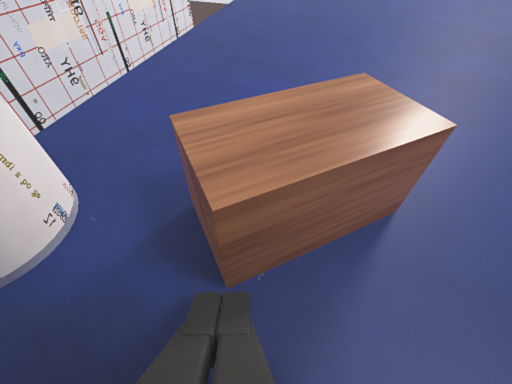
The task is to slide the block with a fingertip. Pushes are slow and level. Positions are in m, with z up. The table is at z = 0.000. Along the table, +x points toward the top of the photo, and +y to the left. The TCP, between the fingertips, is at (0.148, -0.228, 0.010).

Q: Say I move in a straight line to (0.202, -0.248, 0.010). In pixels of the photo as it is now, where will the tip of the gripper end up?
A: (272, 194)

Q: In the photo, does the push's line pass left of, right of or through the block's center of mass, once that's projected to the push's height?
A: Left of it

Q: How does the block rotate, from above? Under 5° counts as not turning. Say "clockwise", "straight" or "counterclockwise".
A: clockwise

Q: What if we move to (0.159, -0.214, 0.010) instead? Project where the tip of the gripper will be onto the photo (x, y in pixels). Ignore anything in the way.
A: (188, 277)
